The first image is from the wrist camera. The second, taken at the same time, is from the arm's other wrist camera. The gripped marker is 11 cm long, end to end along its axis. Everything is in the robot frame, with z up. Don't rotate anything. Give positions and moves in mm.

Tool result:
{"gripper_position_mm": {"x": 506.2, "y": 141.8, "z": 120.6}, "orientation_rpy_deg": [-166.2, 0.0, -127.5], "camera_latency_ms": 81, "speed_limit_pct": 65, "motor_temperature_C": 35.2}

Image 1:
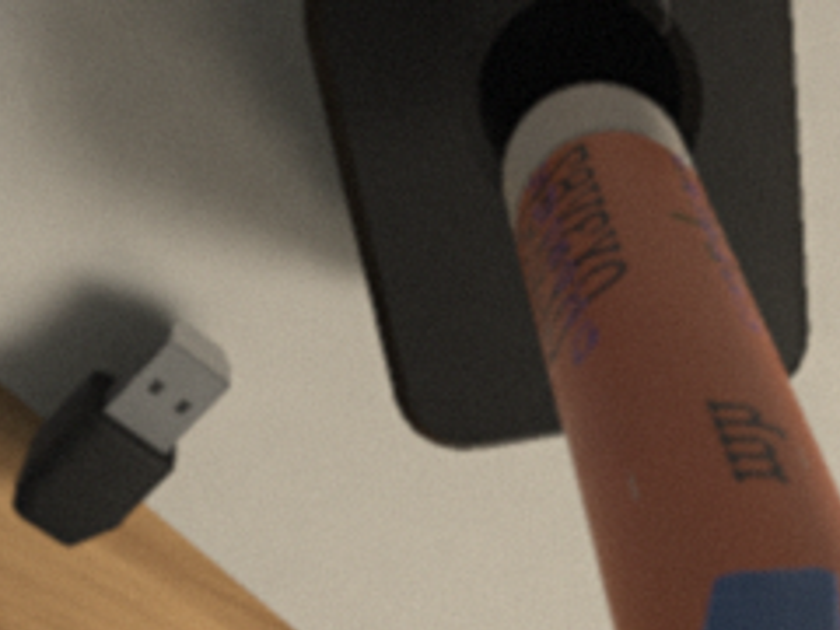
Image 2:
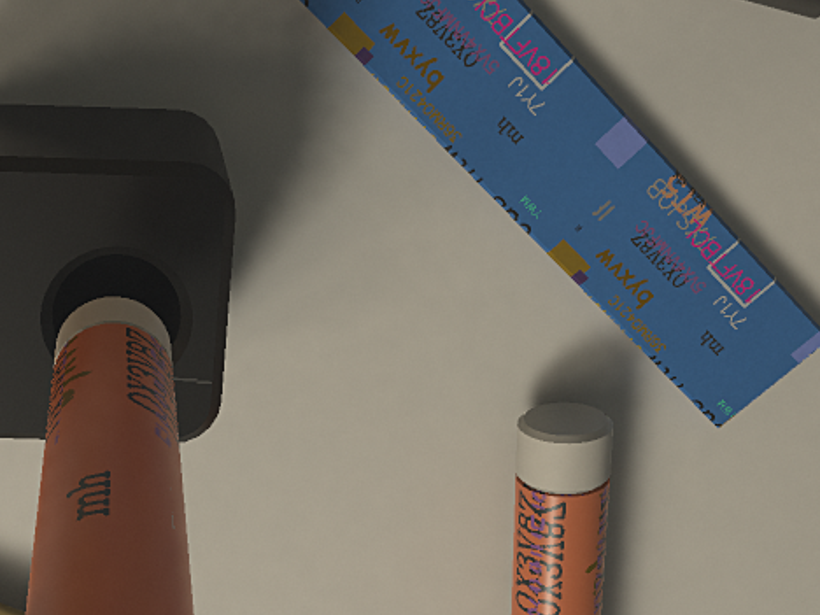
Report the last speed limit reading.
65%
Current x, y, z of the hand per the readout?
{"x": 506.2, "y": 141.8, "z": 120.6}
